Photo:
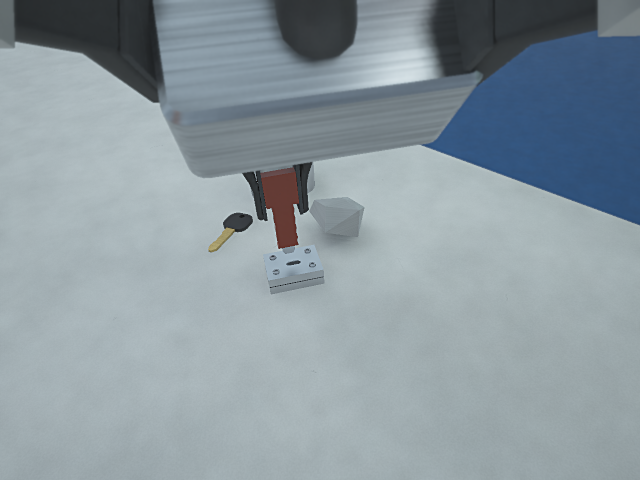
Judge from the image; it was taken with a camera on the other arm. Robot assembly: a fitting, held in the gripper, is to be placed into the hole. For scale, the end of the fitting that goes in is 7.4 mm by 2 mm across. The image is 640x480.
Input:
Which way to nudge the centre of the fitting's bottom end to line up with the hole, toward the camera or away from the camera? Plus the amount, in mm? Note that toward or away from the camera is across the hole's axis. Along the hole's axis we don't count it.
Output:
toward, 0.4 mm
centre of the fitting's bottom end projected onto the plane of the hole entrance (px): (290, 262)
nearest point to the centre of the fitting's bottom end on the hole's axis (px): (292, 252)

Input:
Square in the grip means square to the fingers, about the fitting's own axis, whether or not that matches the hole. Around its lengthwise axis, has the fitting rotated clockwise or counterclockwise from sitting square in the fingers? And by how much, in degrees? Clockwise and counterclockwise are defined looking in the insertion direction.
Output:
Can't tell exactly from this view: somewhere between 12° clockwise and 17° counterclockwise. A closer look or another angle would help.
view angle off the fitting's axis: 52°
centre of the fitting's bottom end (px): (289, 252)

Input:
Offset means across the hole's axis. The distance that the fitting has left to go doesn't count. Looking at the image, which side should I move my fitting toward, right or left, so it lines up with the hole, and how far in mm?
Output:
Right, 1.8 mm

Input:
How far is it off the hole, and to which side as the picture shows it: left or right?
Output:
1.8 mm to the left
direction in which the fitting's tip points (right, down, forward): [0.08, 0.79, 0.61]

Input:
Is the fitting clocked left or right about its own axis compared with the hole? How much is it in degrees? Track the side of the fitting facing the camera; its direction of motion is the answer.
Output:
Unclear from this view: probably between 14° left and 15° right. A closer look or another angle would help.
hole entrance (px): (293, 262)

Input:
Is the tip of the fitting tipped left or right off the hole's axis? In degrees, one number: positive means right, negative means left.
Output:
1
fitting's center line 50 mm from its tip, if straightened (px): (279, 177)
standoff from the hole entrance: 7.9 mm
